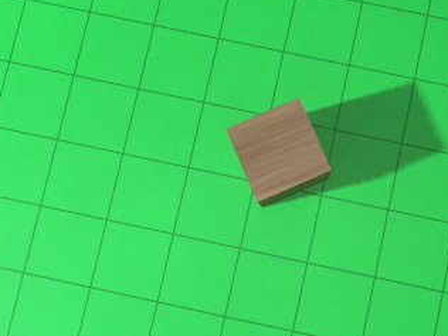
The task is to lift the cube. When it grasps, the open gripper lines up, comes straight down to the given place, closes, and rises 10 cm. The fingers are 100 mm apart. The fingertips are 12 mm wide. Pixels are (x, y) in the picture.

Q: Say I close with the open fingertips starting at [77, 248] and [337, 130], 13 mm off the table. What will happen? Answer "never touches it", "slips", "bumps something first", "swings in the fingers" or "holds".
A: holds
